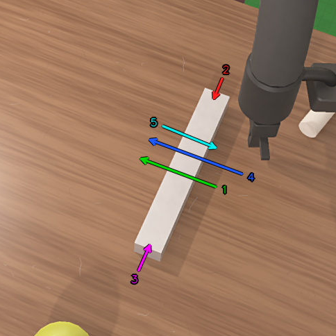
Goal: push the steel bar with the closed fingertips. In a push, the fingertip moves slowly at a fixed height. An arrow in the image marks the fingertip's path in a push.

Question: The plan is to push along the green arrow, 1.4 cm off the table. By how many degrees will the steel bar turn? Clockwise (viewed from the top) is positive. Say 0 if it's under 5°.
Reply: 31
